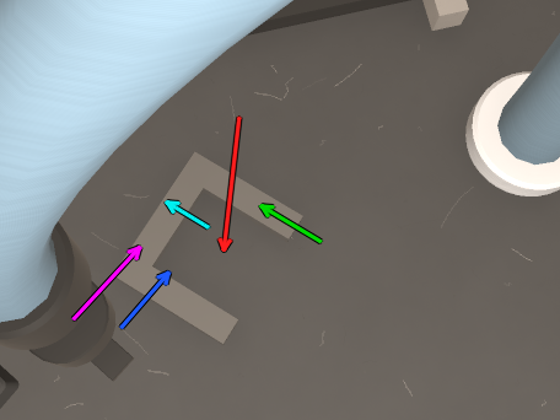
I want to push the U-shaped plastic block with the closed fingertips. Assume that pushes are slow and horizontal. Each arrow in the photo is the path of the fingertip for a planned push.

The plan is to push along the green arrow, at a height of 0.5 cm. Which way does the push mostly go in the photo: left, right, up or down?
left

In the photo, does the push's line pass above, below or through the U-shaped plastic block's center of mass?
Above it

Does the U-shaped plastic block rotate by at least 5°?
Yes.
